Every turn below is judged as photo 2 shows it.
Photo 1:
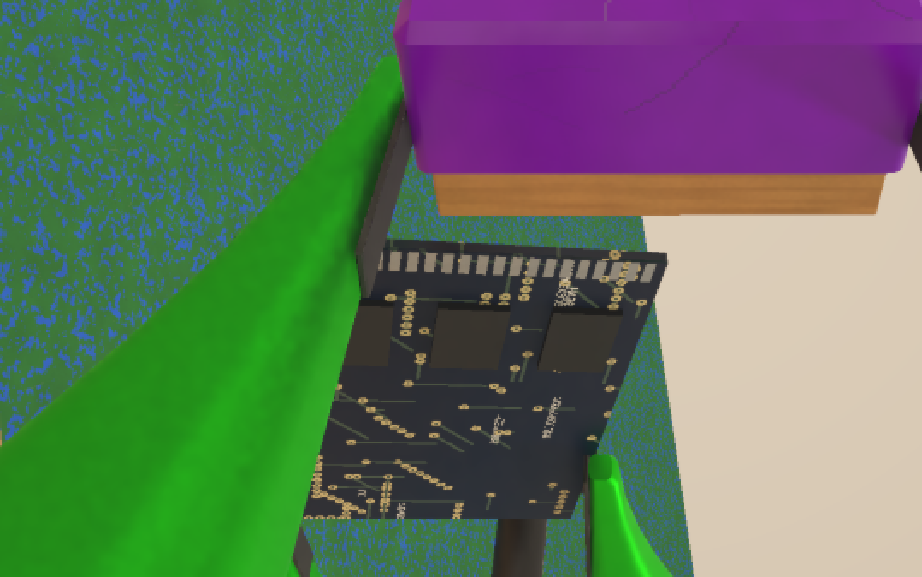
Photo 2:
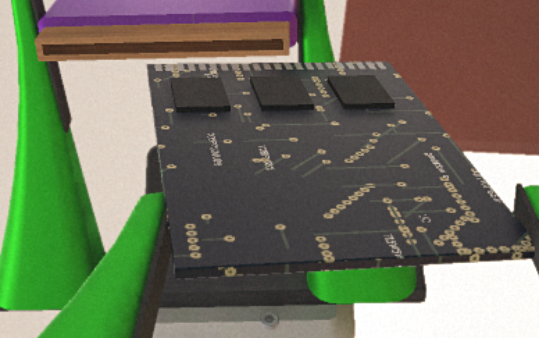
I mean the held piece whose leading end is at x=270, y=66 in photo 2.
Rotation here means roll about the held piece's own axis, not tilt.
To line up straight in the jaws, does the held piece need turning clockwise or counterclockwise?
counterclockwise
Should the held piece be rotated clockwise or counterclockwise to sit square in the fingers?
counterclockwise
